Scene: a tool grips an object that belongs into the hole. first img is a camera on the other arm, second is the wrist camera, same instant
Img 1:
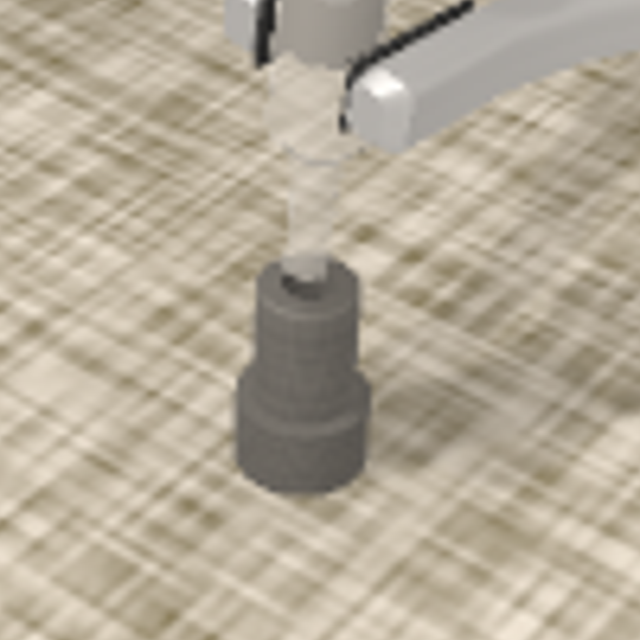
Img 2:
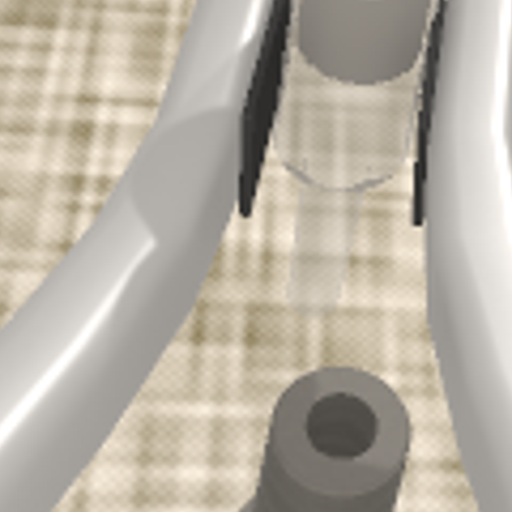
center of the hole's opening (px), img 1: (308, 283)
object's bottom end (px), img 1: (305, 268)
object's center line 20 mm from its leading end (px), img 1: (321, 118)
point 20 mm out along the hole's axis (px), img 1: (315, 141)
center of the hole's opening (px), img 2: (341, 425)
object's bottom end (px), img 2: (313, 295)
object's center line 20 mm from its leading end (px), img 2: (343, 123)
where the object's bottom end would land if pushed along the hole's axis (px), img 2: (299, 361)
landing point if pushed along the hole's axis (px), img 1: (303, 322)
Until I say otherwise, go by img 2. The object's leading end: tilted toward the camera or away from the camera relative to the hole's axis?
away
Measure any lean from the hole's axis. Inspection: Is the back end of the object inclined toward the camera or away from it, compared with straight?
The back end is inclined 3° toward the camera.
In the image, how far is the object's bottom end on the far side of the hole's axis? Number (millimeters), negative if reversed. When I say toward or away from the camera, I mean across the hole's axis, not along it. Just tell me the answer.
+5
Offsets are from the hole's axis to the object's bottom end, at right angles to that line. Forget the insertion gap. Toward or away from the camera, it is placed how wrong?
Too far away from the camera
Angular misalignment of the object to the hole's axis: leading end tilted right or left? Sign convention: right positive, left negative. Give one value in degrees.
+1
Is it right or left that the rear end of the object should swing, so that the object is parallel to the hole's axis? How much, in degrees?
1° right
